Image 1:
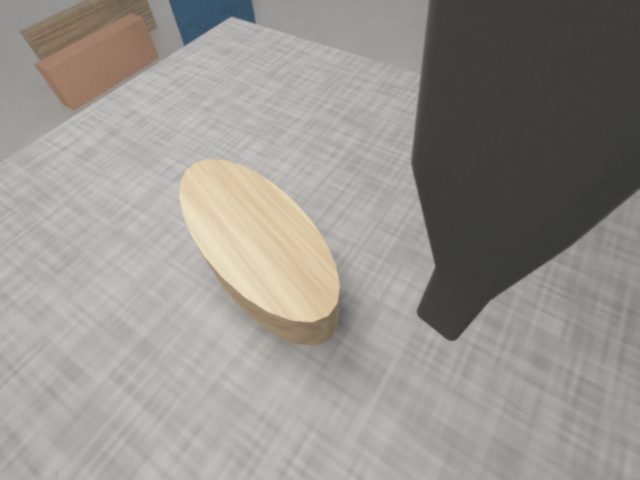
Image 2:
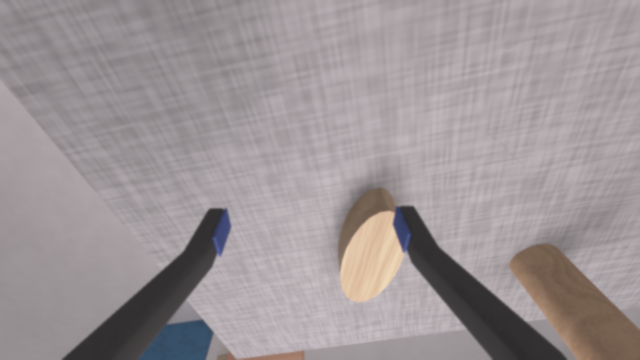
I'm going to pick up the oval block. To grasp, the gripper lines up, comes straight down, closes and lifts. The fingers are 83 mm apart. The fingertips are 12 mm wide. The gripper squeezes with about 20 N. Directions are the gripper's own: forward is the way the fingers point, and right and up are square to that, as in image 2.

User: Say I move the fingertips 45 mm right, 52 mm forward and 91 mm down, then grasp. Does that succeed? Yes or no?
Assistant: Yes

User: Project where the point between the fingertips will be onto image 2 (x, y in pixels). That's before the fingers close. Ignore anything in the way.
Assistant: (364, 254)

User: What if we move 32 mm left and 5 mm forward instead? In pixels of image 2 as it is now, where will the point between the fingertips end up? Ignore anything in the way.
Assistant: (250, 210)

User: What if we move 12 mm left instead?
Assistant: (289, 216)
